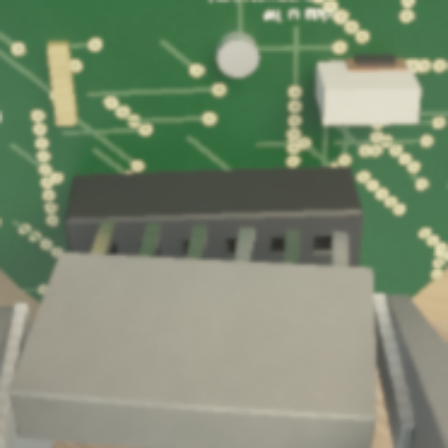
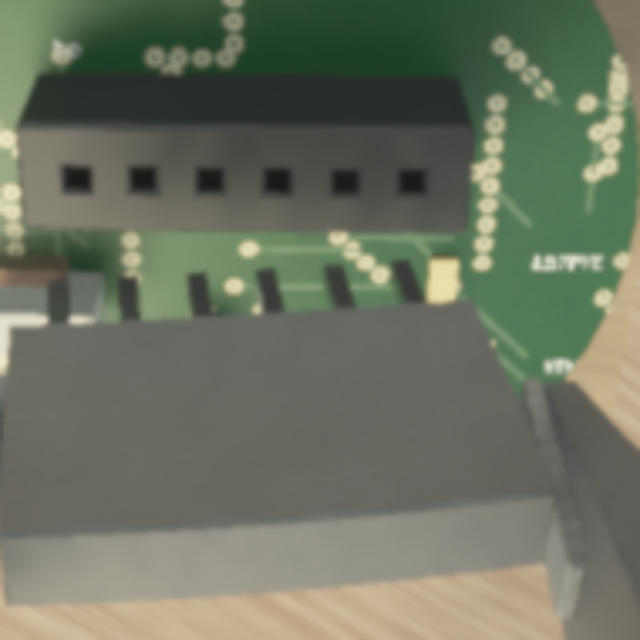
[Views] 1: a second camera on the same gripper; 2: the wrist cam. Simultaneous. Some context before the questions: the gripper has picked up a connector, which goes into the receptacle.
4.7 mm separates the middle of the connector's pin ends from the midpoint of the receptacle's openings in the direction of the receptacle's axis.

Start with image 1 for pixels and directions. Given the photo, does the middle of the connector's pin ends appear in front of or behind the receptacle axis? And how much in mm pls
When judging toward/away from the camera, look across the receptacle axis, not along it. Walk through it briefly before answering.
Image 1: leading end at (223, 232), receptacle at (215, 248)
Image 2: leading end at (230, 279), receptacle at (244, 182)
Let g be the gap along the axis, d the offset away from image 1's camera, and s the offset to the right in image 1
s ≈ 1.0 mm
In image 1 it looks -1.7 mm out along the axis: 0.6 g + 0.8 d - 0.01 s = -1.7
In image 2 it looks 7.2 mm out along the axis: 0.47 g - 0.88 d + 0.06 s = 7.2
Solving: g = 4.7 mm, d = -5.6 mm
=> in front, 5.6 mm
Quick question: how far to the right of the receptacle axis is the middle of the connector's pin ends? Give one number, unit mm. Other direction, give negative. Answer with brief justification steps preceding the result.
Leading end at (223, 232), receptacle at (215, 248)
Gap along the axis ≈ 4.7 mm
Pushed straight in, it lands at (222, 208)
Its miss has a component of 9.0 px to the right
Scale that way ≈ 8.7 px/mm
Offset = 9.0 / 8.7 = 1.0 mm
=> 1.0
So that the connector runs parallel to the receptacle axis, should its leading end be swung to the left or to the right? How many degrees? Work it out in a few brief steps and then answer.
Leading end at (223, 232)
20 mm back along its center line: (202, 356)
If it were straight, that would be at (230, 358)
The difference has a component of 28.4 px to the left
At about 10.78 px/mm, that's 28.4 / 10.78 = 2.6 mm
Its back end leans asin(2.6 / 20) = 7° that way, so its leading end points to the right
=> left, 7 deg
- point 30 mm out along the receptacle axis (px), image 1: (223, 442)
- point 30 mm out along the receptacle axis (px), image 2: (231, 435)
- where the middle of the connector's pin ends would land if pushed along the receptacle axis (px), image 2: (232, 246)
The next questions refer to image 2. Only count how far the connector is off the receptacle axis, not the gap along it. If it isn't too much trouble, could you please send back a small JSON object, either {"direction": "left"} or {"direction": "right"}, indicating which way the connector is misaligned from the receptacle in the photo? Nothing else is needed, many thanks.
{"direction": "left"}
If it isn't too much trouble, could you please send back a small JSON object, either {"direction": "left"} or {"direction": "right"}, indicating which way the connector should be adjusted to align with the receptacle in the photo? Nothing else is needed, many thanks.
{"direction": "right"}
